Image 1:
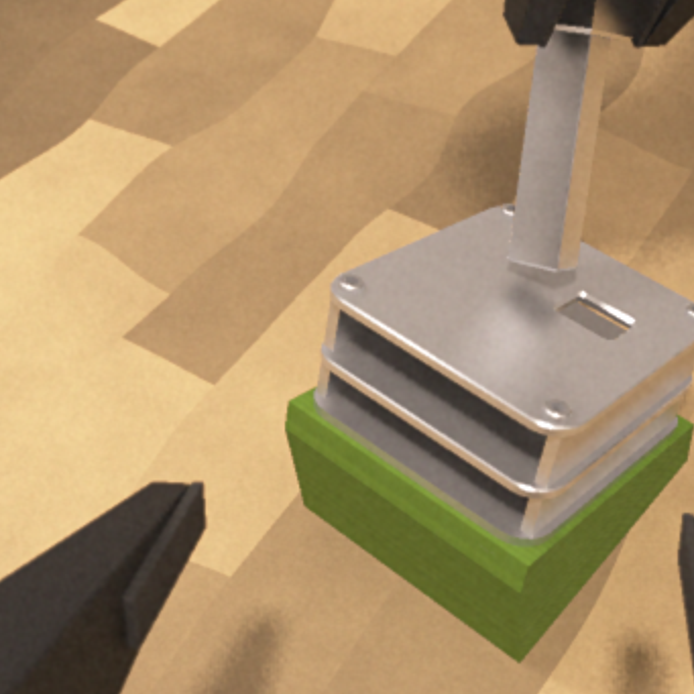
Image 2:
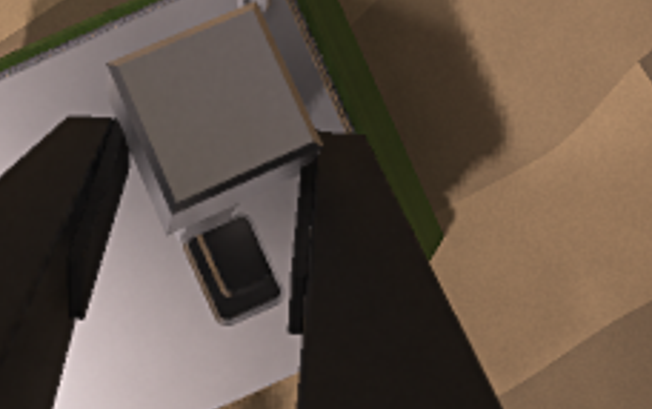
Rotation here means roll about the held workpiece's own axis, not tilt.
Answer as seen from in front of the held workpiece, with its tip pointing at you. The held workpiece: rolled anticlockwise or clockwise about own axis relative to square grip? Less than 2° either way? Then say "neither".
clockwise
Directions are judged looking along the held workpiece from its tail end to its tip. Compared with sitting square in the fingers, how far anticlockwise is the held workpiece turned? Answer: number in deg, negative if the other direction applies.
29
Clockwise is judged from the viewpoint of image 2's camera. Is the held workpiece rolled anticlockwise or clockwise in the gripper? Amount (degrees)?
anticlockwise, 29°
